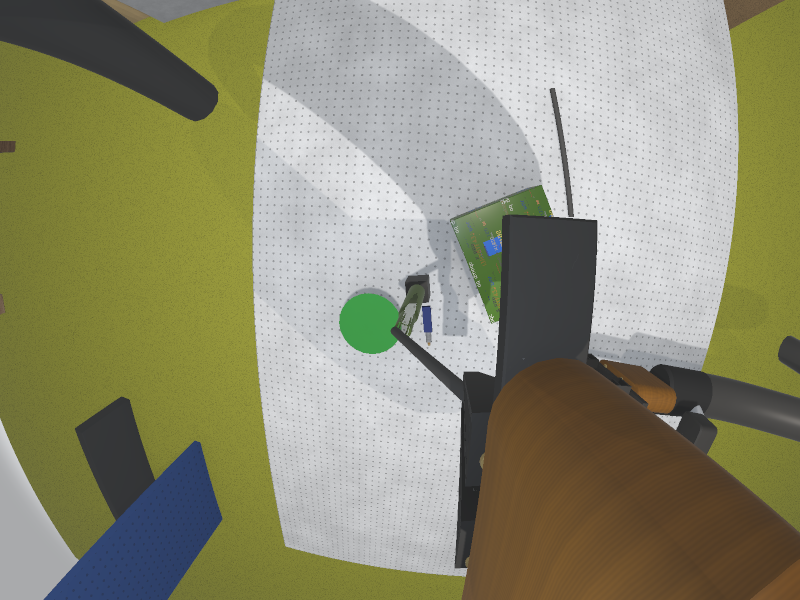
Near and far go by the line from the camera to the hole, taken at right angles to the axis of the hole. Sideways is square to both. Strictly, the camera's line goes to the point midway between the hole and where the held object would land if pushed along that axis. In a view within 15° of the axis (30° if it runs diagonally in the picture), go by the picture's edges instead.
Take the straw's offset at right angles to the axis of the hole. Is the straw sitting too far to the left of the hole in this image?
Yes

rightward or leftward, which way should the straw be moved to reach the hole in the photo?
rightward

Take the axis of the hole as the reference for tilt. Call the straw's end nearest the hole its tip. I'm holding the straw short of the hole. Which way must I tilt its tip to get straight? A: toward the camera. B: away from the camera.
A

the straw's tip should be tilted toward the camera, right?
yes

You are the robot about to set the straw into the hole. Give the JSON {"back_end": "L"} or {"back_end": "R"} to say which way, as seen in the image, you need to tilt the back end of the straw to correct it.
{"back_end": "L"}
